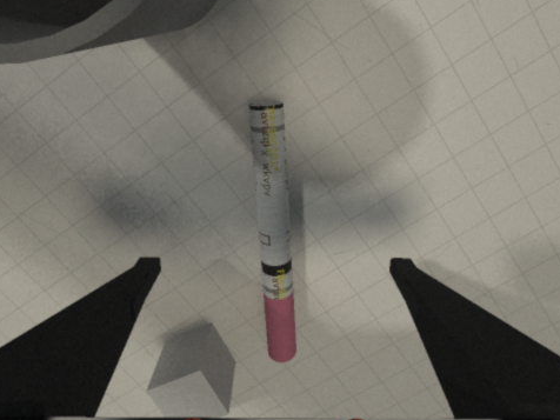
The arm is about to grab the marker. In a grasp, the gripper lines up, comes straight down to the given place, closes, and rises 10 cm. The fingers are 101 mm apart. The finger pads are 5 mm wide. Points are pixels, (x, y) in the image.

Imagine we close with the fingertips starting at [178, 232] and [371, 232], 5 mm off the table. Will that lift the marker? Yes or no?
Yes
